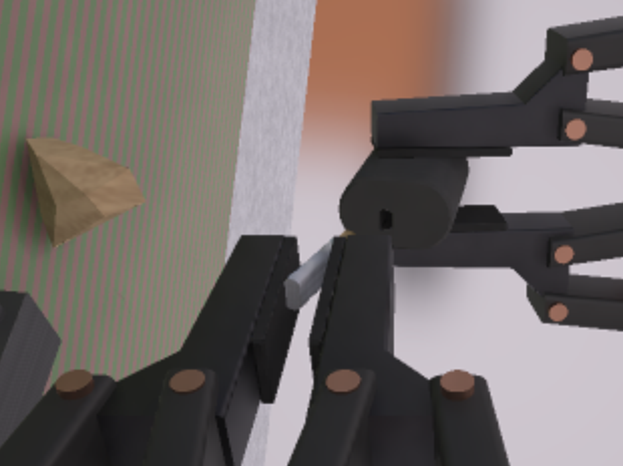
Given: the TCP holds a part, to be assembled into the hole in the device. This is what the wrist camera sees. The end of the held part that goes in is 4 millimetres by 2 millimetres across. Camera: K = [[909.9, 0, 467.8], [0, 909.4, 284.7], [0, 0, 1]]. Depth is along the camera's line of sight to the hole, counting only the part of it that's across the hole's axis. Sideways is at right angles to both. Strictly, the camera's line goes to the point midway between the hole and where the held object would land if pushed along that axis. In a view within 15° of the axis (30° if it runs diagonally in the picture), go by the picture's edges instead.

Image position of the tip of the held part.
(351,239)
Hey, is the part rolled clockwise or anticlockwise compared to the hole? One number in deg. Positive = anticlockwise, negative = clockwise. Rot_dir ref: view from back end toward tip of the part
3
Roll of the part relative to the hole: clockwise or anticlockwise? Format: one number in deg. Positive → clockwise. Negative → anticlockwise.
-3
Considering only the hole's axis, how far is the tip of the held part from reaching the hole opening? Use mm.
18 mm
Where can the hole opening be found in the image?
(385,220)
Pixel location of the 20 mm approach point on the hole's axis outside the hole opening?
(366,256)
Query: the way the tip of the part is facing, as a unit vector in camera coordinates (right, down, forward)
[0.25, -0.39, 0.89]
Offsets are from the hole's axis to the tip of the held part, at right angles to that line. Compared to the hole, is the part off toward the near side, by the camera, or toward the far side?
Toward the near side, 1 mm.
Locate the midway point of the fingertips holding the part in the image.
(319,264)
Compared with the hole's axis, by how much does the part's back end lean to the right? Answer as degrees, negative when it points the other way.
-8
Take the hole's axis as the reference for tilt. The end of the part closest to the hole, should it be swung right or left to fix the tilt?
It should be swung left.
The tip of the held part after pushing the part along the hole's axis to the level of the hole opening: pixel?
(370,207)
